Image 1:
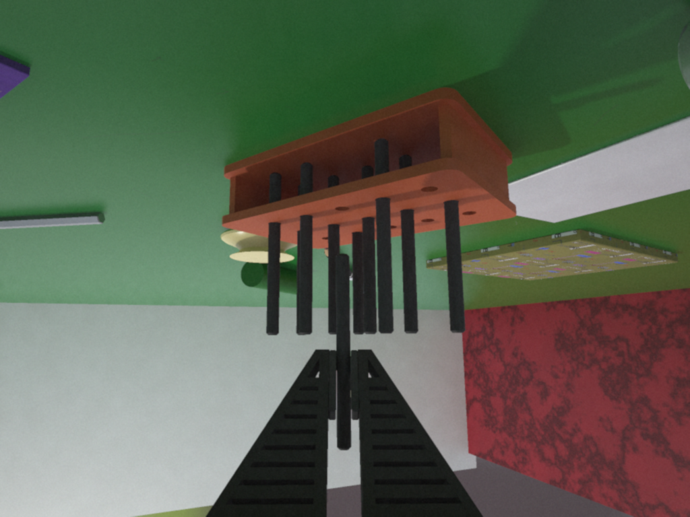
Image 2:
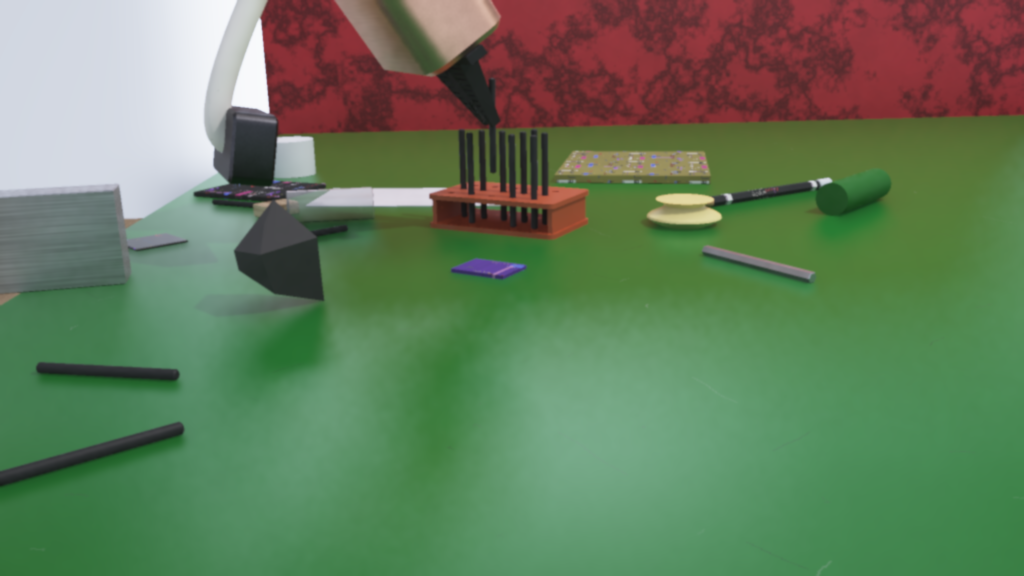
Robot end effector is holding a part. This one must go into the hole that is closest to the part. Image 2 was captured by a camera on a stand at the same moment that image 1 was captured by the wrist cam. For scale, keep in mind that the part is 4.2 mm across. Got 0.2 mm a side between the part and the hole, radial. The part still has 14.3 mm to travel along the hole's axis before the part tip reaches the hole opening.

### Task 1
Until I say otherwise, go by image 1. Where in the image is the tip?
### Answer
[342, 254]

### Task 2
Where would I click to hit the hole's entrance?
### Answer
[342, 208]

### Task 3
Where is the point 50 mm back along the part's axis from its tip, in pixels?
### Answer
[343, 422]

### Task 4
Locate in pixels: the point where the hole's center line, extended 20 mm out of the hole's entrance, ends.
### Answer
[342, 271]

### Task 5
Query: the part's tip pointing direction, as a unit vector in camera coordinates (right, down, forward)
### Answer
[-0.01, -0.99, 0.16]

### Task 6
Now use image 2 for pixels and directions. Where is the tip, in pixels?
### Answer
[493, 172]

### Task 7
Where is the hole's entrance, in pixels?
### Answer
[491, 195]

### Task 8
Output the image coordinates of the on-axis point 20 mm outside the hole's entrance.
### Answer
[491, 164]

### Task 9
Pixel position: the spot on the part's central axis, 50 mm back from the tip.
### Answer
[492, 90]

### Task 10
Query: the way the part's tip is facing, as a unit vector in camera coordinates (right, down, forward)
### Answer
[0.01, 0.96, 0.27]

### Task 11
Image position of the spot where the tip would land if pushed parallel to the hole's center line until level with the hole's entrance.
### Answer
[493, 195]

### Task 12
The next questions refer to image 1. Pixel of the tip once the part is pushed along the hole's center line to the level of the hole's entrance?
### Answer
[342, 209]
